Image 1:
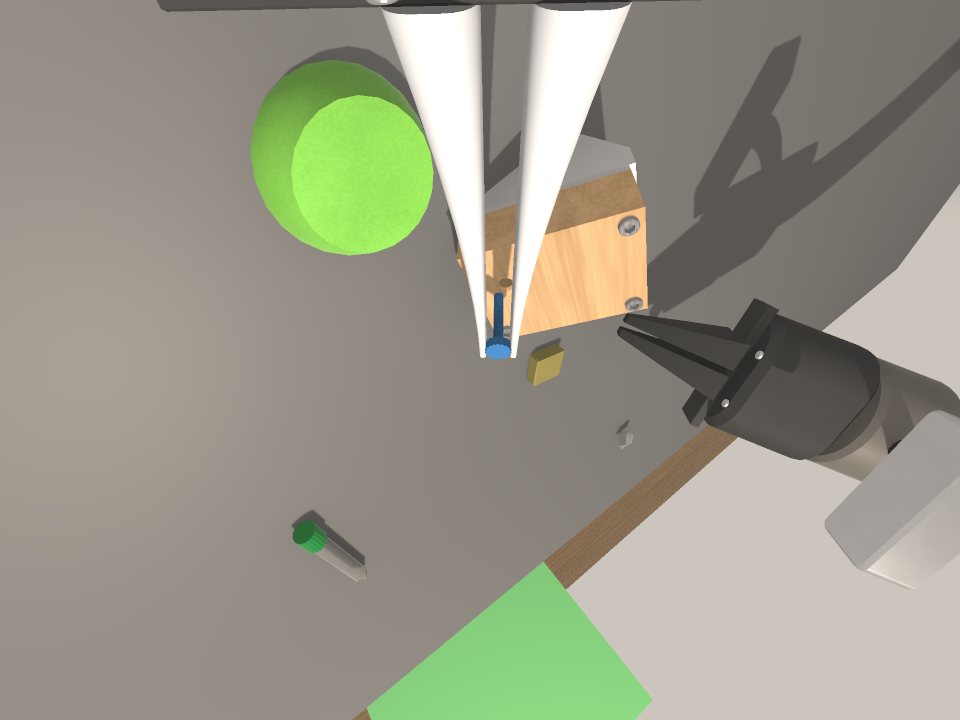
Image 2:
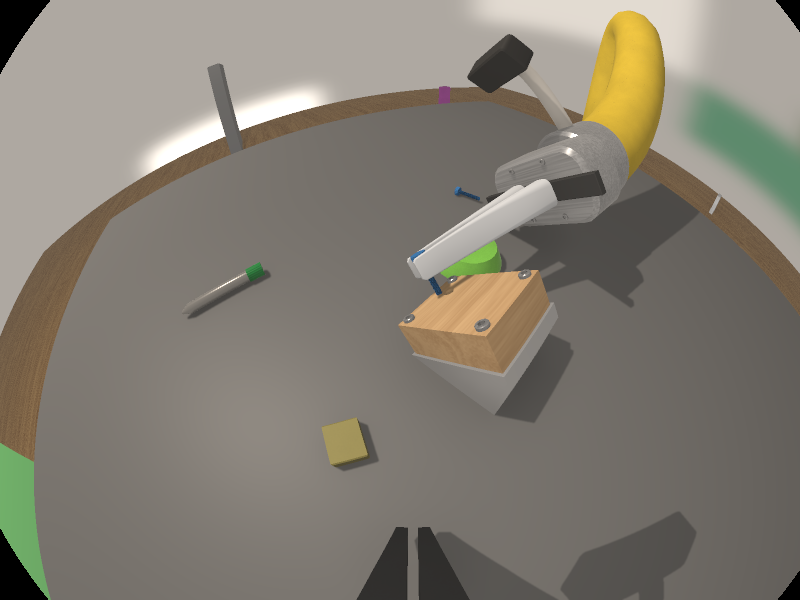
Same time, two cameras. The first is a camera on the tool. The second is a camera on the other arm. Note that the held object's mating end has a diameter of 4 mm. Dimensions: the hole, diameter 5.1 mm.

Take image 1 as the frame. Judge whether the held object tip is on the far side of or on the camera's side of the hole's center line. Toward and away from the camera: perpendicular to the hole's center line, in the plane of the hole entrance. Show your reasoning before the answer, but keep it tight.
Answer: Image 1: leading end at [498, 295], hole at [506, 284]
Image 2: leading end at [439, 293], hole at [449, 291]
Let g be the gap along the axis, d the offset away from image 1's camera, and s the offset to the right in image 1
s ≈ -3.2 mm
In image 1 it looks 4.1 mm out along the axis: 0.71 g + 0.7 d + 0.01 s = 4.1
In image 2 it looks 1.6 mm out along the axis: 0.93 g - 0.14 d - 0.34 s = 1.6
Solving: g = 1.2 mm, d = 4.6 mm
=> far side

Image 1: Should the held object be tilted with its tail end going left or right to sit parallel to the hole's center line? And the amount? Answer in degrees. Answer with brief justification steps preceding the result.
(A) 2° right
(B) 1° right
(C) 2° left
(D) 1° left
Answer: Leading end at [498, 295]
20 mm back along its center line: [498, 334]
If it were straight, that would be at [500, 334]
The difference has a component of 2.0 px left
At about 2.67 px/mm, that's 2.0 / 2.67 = 0.7 mm
Its tail end leans asin(0.7 / 20) = 2° that way, so its leading end points right
=> A
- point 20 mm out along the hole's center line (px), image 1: [508, 324]
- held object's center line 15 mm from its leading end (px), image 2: [427, 272]
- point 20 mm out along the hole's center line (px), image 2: [434, 263]
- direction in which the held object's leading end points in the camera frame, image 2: [0.48, 0.82, 0.31]
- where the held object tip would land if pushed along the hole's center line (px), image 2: [440, 295]
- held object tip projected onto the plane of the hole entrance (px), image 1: [498, 293]
